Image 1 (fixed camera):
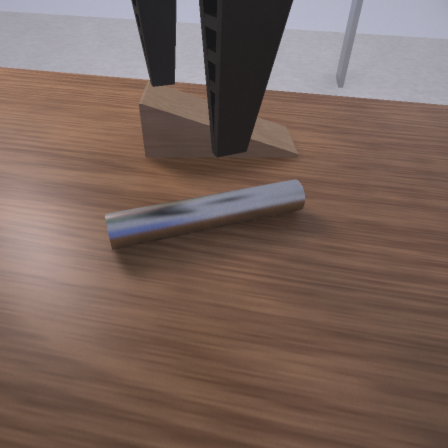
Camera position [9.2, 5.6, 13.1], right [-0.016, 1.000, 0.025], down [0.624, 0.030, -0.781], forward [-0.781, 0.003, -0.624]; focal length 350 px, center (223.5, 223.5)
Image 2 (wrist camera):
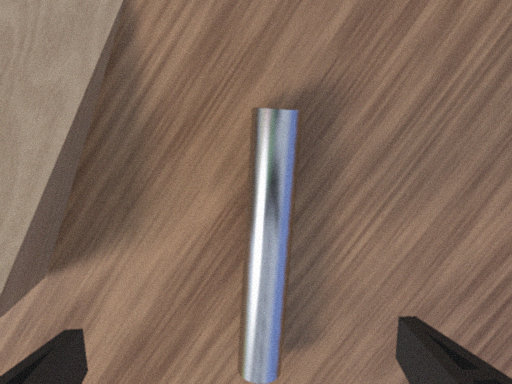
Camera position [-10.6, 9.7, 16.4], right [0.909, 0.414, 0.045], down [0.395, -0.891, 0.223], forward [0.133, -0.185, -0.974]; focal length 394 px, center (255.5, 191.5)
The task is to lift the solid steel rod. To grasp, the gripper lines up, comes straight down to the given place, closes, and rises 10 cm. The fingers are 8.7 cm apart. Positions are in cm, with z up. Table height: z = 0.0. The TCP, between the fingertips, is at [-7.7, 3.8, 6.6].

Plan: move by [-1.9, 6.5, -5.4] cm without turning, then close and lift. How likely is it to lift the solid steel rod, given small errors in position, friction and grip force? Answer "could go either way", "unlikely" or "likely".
could go either way

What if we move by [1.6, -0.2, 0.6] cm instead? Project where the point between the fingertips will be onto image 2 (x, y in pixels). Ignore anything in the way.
[295, 381]

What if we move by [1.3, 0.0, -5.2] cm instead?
[269, 278]

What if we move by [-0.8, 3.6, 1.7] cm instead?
[277, 243]
